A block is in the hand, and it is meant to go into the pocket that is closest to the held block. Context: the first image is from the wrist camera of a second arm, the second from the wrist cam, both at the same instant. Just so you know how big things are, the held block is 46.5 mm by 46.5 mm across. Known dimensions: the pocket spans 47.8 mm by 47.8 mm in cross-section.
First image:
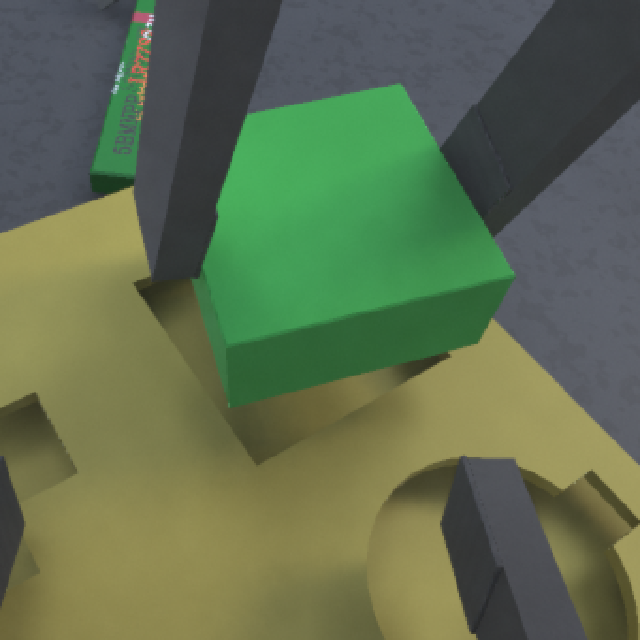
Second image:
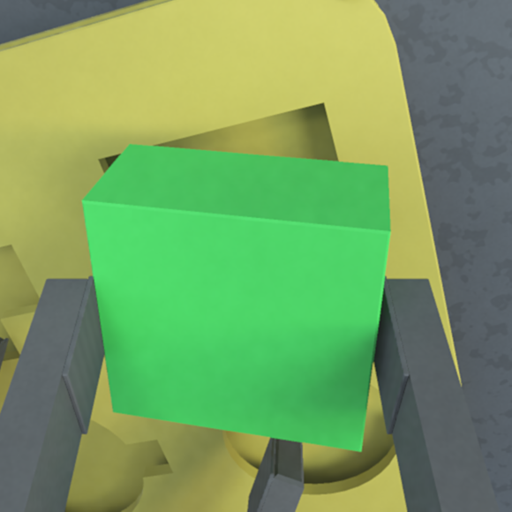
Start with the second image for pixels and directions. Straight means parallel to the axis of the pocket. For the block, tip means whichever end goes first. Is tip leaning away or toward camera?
toward
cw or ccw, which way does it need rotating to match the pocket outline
ccw
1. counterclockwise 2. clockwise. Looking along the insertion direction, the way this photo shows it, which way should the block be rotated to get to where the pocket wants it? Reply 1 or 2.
1
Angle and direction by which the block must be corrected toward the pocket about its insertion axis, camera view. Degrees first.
17° counterclockwise
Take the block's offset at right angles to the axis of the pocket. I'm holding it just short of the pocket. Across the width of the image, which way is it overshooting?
To the right.
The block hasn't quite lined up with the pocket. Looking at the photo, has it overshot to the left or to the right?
It has overshot to the right.
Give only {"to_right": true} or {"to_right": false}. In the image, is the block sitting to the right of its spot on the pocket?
{"to_right": true}
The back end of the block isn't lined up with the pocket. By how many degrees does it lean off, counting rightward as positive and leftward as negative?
-6°
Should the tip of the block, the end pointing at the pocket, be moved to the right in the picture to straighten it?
No
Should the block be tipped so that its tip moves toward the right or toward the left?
Its tip should move toward the left.
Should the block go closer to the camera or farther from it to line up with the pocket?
Farther
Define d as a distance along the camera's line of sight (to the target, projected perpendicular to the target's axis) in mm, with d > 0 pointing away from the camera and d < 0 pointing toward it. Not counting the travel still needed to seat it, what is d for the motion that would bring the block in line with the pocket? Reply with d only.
1
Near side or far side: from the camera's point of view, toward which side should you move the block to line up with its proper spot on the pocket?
Far side
